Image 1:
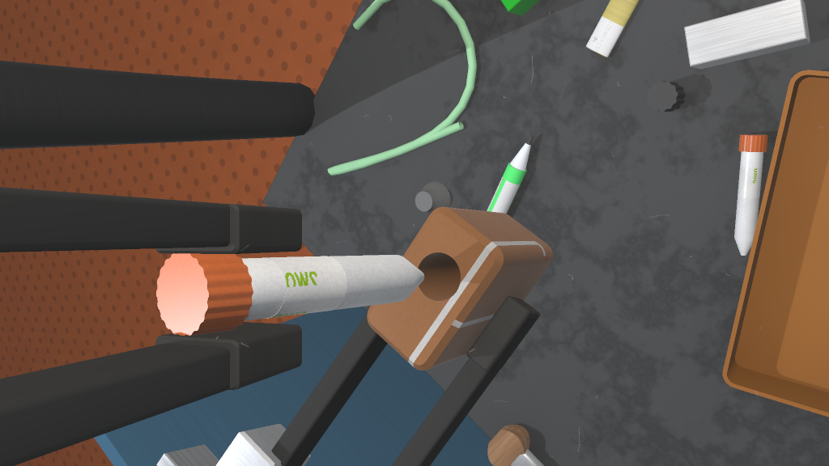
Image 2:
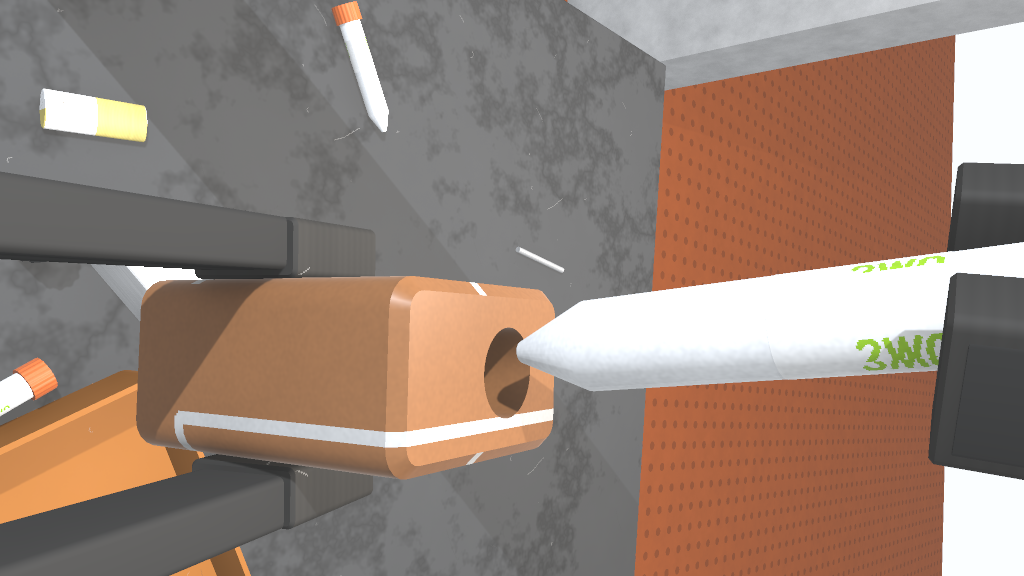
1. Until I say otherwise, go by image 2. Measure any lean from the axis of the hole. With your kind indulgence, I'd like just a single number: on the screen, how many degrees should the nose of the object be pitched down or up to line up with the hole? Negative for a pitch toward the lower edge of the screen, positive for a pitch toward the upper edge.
+6°
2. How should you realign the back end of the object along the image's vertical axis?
Tilt it down
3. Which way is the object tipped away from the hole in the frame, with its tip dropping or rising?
dropping
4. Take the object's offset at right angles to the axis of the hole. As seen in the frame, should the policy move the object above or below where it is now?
Below
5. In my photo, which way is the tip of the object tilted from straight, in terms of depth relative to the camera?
Away from the camera
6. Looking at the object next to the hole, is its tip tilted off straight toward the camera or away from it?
Its tip is tilted off away from the camera.
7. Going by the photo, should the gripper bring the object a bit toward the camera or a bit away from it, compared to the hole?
A bit away from the camera, 2.3 mm.
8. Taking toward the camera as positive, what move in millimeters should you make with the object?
-2.3 mm
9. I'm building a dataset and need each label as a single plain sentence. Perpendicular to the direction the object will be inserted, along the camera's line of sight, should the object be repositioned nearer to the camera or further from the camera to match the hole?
It should be repositioned further from the camera.
